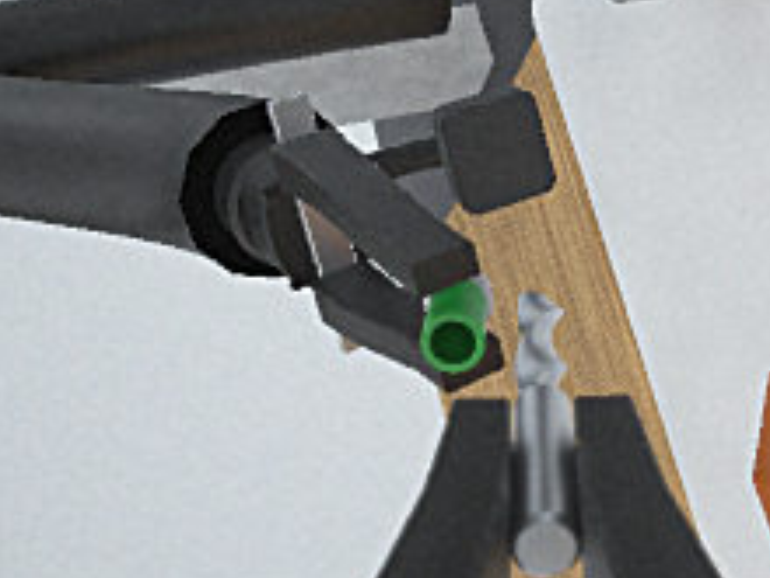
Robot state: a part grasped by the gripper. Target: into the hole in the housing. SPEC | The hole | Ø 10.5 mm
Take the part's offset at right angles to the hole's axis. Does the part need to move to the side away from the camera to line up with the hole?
Yes
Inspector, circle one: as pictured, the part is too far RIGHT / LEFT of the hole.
Right
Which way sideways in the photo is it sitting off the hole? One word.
right
